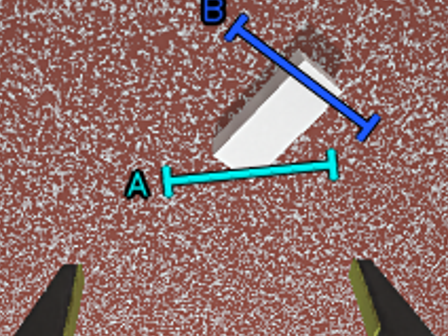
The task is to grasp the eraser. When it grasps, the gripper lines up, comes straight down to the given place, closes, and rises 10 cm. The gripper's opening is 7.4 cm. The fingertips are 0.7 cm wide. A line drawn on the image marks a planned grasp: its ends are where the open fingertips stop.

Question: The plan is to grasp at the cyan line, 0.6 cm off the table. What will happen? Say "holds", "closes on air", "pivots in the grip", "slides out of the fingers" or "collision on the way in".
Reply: slides out of the fingers
